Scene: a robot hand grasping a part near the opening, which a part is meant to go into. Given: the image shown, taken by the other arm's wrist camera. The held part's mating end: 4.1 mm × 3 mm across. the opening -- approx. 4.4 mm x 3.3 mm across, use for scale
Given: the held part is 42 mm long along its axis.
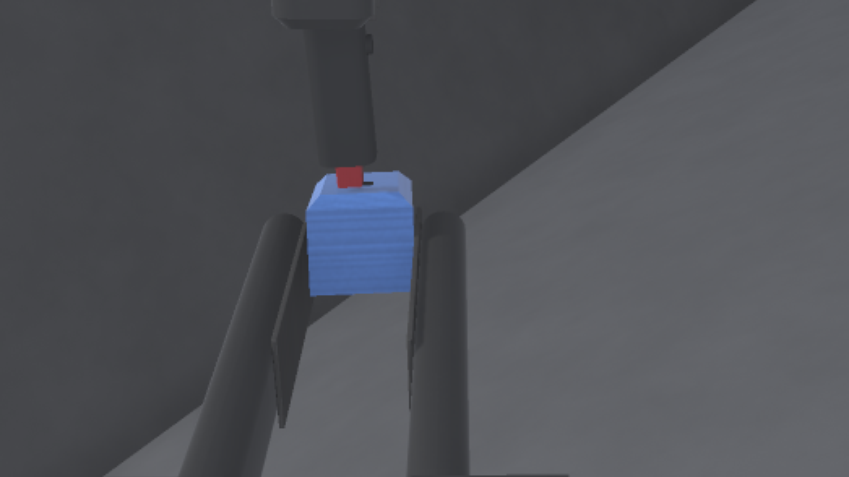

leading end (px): [350, 183]
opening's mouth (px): [360, 183]
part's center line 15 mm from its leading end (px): [341, 99]
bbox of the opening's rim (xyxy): [346, 181, 373, 186]
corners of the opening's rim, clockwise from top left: [347, 182], [373, 181], [373, 185], [346, 186]
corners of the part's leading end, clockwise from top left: [339, 179], [364, 178], [362, 187], [337, 188]
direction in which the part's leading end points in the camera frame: [0.06, 0.92, 0.40]
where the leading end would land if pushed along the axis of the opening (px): [351, 189]
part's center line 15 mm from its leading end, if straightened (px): [346, 92]
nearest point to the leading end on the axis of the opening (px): [360, 177]

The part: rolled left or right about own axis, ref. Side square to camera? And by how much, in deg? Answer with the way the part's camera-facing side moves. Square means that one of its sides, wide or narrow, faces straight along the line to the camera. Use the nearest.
Can't tell exactly from this view: probably between 32.0° left and 2.0° left. A closer look or another angle would help.

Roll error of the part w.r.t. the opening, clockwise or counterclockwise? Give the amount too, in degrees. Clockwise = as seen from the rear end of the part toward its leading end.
Unclear from this view: somewhere between 29.0° clockwise and 1.0° counterclockwise. A closer look or another angle would help.

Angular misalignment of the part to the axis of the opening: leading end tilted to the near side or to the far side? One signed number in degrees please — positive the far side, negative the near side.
15.9

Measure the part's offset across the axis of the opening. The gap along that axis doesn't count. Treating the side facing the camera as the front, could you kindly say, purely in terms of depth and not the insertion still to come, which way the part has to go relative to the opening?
Toward the back

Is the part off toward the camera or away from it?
toward
